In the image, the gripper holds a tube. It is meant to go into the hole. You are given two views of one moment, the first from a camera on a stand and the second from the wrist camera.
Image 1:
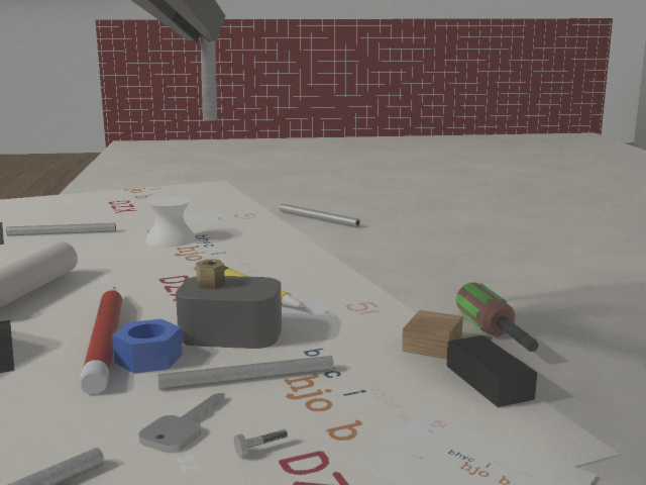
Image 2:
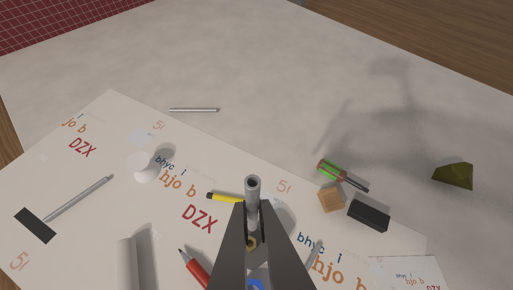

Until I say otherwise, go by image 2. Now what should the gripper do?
Shift the tube 5 mm to the left. Then slide it straight in.
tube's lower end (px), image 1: [210, 119]
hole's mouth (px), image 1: [209, 262]
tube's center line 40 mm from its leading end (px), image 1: [207, 45]
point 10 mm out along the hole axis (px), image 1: [209, 246]
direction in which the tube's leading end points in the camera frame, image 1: [-0.02, 0.95, 0.31]
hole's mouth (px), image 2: [249, 243]
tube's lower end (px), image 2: [252, 226]
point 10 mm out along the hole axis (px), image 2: [249, 241]
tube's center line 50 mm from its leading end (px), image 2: [252, 208]
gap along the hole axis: 85 mm
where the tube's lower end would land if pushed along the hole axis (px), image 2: [254, 243]
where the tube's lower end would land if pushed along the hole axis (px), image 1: [216, 264]
